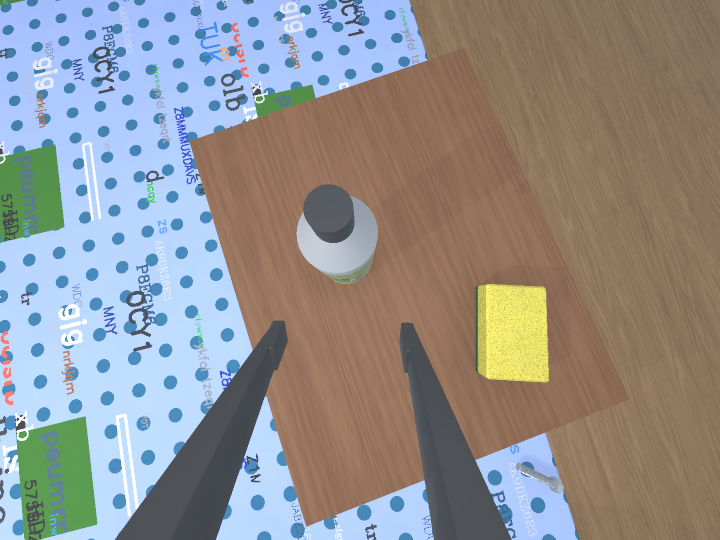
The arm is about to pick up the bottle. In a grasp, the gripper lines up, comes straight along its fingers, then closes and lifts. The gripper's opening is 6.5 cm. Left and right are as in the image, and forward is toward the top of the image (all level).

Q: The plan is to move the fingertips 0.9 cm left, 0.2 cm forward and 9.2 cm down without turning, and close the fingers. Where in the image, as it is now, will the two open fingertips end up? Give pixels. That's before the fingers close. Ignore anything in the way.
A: [305, 317] and [375, 319]

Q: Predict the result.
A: The fingers miss it, and close on air.
